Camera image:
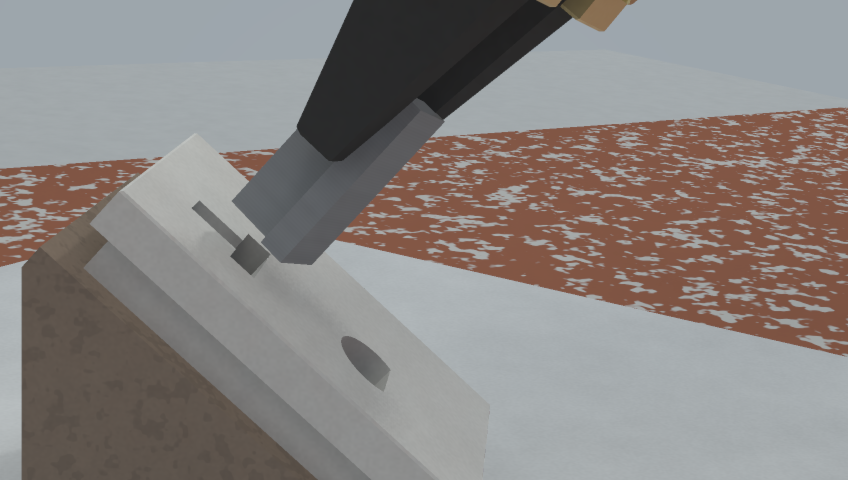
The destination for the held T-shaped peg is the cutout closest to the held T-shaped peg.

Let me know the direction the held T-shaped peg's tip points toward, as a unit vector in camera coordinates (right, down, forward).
[-0.68, 0.72, 0.16]

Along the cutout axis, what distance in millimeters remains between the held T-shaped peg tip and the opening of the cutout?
5.4 mm

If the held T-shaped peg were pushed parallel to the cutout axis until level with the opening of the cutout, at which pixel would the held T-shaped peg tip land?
[243, 257]

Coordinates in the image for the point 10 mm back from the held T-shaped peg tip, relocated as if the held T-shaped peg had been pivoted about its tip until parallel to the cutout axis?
[310, 186]

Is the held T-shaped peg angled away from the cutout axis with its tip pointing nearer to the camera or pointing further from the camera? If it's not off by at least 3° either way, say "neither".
nearer

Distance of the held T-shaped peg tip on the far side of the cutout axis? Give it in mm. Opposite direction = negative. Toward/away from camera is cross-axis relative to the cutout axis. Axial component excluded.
-3.2

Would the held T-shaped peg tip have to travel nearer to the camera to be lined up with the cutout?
no

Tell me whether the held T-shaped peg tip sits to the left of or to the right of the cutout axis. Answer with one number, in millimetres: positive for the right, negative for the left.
3.9

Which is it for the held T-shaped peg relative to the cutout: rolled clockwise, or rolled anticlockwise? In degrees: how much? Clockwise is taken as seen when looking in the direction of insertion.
19° clockwise
